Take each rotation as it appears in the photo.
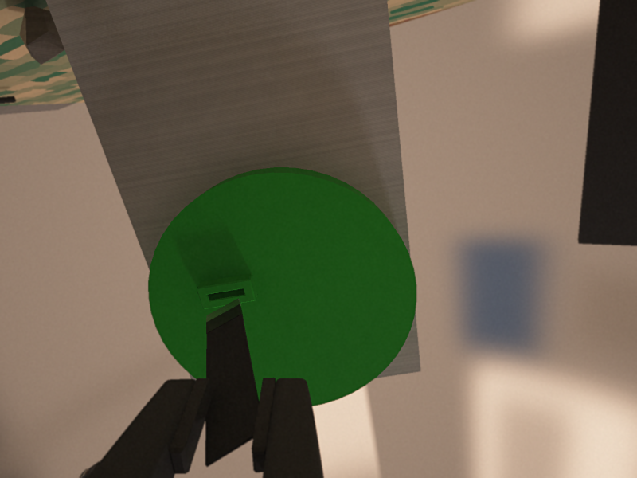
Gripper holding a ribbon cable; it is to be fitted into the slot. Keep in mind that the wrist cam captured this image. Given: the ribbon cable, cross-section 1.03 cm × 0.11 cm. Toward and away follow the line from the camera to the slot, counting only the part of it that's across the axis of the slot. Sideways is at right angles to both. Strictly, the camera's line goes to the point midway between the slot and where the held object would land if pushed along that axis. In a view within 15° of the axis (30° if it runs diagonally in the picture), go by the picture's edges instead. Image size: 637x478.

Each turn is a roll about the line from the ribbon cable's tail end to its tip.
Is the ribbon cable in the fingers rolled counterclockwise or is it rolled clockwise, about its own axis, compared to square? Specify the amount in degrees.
Counterclockwise, 25°
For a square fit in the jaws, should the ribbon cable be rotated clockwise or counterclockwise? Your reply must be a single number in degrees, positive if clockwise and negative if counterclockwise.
25
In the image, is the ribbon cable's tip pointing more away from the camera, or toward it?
Away
